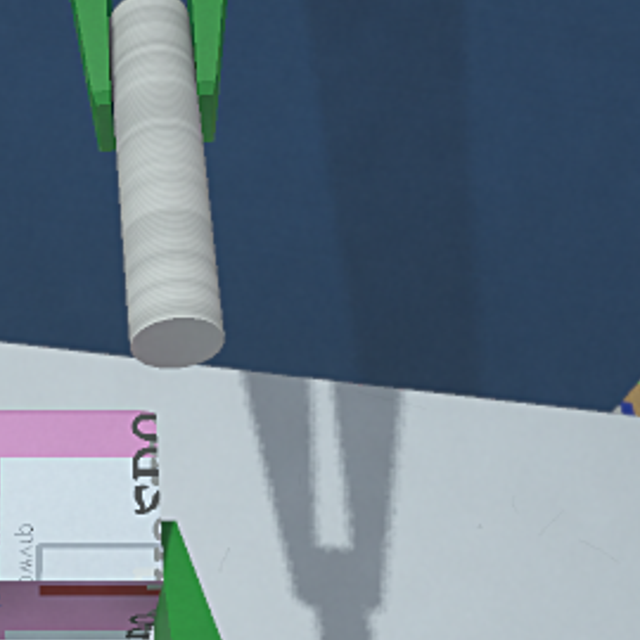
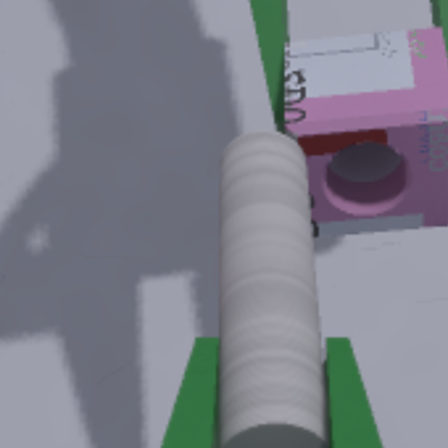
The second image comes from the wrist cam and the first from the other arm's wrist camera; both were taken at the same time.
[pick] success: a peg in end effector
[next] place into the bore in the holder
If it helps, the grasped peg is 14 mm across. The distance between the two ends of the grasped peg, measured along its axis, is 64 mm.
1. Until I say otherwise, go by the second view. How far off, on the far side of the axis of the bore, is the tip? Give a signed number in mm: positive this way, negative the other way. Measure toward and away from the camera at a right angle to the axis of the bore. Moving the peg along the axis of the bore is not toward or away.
-11.0
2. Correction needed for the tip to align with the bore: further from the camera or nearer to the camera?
further
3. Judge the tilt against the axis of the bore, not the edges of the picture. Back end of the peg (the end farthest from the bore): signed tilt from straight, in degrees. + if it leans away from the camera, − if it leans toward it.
-2°
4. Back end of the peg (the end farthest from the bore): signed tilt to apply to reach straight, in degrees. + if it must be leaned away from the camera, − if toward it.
2°
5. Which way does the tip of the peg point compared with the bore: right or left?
Left
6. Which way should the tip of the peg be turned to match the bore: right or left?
Right
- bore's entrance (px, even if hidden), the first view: [65, 444]
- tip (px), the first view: [177, 344]
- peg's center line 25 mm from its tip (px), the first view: [164, 208]
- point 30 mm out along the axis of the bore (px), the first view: [65, 286]
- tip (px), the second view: [263, 167]
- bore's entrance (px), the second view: [366, 179]
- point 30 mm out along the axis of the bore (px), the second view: [377, 295]
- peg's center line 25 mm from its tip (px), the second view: [266, 264]
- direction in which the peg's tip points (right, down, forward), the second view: [-0.05, -0.69, 0.72]
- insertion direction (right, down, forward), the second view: [-0.01, -0.71, 0.70]
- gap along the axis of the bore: 10.4 mm
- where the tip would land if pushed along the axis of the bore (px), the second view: [263, 130]
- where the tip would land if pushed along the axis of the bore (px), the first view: [180, 404]
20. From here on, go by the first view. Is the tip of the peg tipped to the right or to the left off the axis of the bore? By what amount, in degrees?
2 degrees right
